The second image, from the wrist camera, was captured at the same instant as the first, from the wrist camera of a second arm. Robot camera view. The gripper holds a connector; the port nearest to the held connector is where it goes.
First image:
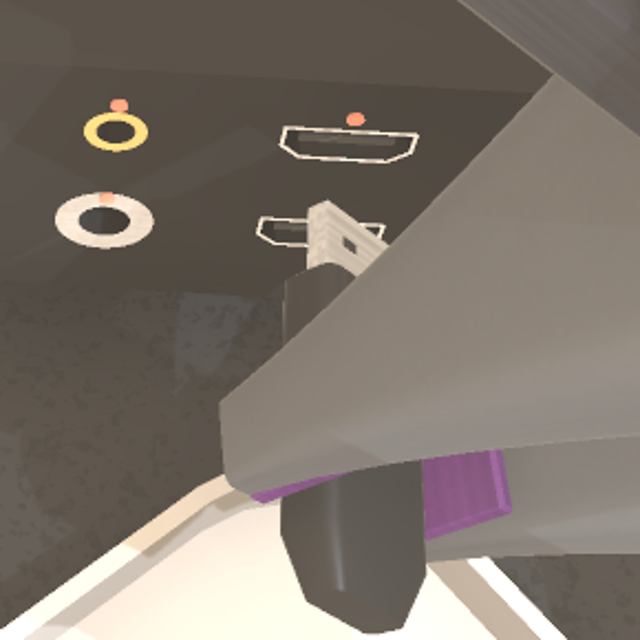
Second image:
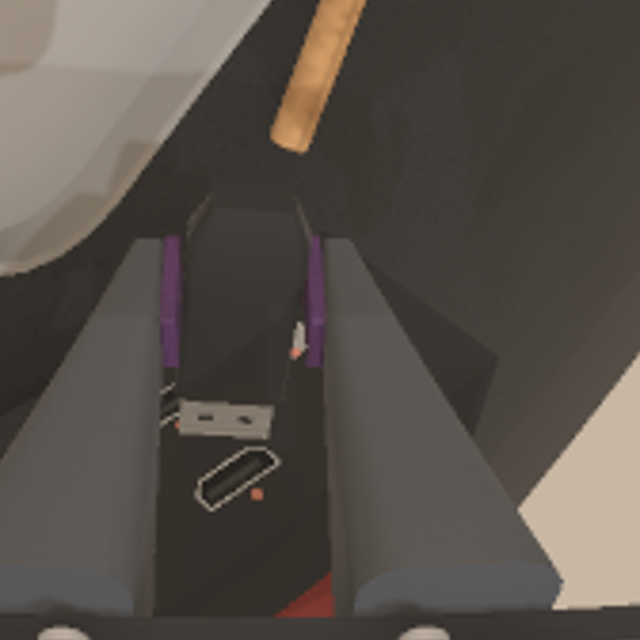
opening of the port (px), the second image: [234, 475]
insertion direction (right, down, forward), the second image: [-0.05, 0.71, 0.70]
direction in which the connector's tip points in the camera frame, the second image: [-0.10, 0.73, 0.67]
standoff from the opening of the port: 10.2 mm
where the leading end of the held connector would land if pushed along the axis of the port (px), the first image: [344, 161]

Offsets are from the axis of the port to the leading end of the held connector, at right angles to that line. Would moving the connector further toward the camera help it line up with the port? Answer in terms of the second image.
Yes

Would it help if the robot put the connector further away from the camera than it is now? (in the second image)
No
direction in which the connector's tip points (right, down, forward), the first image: [0.13, -0.78, 0.61]
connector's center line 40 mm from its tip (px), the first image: [354, 563]
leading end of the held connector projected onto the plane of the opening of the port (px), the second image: [220, 464]
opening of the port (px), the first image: [346, 145]
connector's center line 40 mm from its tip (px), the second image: [250, 229]

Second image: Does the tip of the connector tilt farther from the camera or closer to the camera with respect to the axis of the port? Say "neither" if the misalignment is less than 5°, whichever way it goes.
neither

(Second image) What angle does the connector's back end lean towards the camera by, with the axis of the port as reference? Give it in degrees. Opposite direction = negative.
-2
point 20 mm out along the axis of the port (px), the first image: [359, 292]

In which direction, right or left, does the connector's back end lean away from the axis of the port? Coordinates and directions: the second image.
right

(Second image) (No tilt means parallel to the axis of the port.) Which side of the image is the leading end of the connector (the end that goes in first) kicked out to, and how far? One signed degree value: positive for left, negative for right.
3°
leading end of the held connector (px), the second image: [223, 426]

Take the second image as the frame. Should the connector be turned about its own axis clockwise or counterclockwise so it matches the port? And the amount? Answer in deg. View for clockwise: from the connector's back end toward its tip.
counterclockwise, 42°

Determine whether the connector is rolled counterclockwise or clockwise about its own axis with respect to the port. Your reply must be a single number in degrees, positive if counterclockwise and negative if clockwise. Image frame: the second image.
-42
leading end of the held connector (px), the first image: [350, 233]

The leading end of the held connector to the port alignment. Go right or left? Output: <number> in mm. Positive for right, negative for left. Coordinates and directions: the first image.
+0.4

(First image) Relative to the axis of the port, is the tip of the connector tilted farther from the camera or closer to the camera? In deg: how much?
farther, 2°
